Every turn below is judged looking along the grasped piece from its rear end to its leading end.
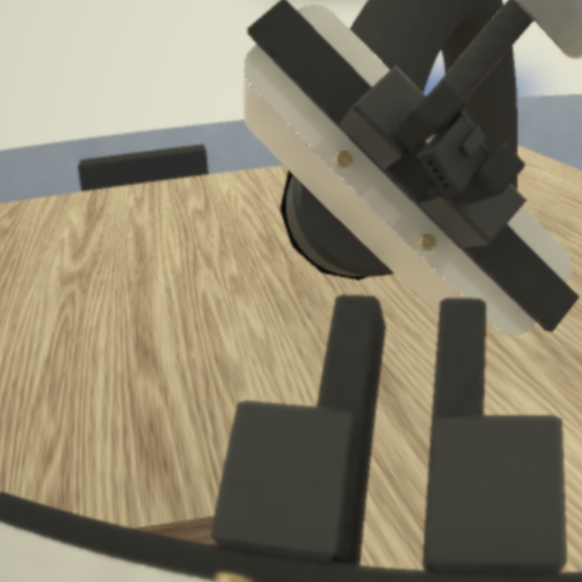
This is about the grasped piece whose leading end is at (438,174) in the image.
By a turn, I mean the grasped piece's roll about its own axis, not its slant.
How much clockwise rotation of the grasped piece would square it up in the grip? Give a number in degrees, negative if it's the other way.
15
